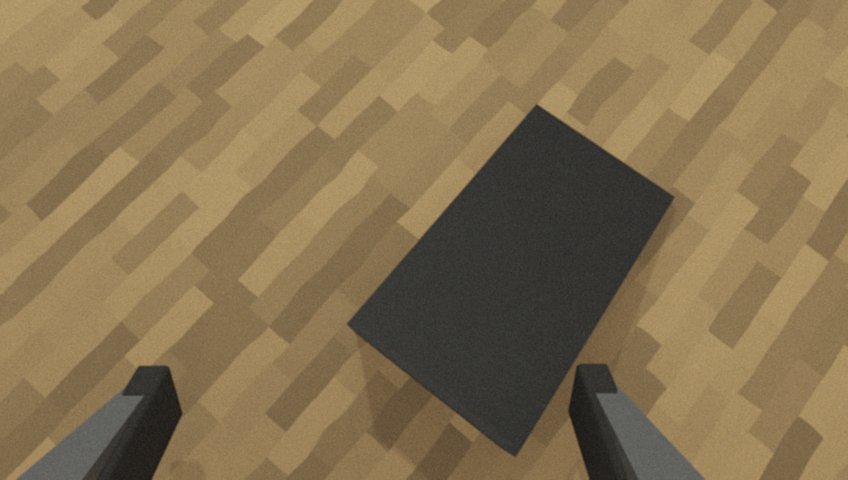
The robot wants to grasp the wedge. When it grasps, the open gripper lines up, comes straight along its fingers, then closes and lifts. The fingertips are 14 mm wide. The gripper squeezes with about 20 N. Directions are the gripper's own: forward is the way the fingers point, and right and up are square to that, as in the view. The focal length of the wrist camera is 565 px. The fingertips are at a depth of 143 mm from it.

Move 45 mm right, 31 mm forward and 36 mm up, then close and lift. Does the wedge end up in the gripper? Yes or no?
No

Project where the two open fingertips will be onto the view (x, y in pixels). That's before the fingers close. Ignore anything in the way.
[358, 205] and [727, 205]
